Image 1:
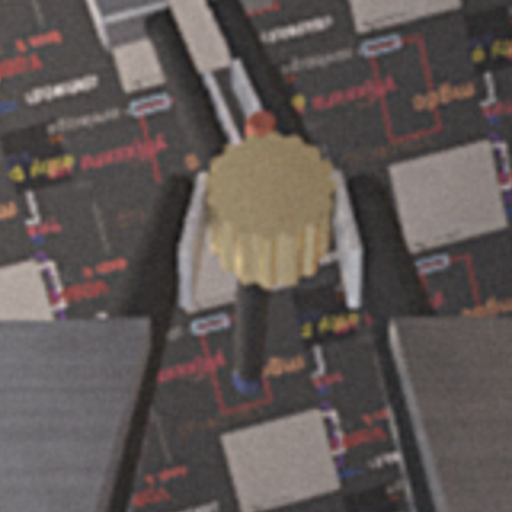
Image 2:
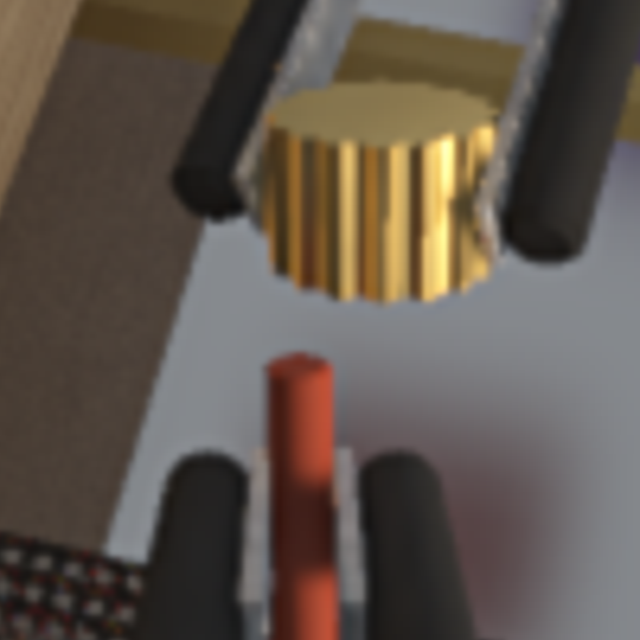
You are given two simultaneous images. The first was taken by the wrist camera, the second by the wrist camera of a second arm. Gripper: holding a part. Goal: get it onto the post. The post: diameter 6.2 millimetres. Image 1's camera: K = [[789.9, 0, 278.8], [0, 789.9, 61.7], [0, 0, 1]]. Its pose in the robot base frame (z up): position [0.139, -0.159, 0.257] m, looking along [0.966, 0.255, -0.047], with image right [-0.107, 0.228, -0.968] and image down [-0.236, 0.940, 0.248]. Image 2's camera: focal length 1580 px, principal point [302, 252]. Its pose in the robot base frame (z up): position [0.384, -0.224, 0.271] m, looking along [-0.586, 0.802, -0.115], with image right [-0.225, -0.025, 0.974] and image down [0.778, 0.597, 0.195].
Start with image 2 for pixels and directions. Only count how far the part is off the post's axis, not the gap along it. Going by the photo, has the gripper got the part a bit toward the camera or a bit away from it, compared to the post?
A bit away from the camera, 28 mm.
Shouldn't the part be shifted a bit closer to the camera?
Yes
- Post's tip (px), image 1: [261, 120]
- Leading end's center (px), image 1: [270, 233]
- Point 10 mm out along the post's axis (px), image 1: [262, 91]
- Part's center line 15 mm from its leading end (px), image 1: [270, 187]
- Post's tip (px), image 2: [297, 363]
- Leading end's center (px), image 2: [381, 258]
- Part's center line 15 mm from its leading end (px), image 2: [382, 124]
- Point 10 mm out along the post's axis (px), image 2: [294, 259]
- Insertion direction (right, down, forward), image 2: [0.03, 0.95, 0.30]
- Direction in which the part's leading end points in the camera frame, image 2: [0.01, 0.93, 0.37]
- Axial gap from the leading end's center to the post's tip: 1 mm
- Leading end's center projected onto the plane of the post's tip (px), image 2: [381, 267]
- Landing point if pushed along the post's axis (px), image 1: [270, 235]
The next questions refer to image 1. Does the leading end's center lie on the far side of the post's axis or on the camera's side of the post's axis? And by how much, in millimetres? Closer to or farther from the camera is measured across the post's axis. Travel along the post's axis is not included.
Camera's side, 29 mm
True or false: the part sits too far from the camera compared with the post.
False
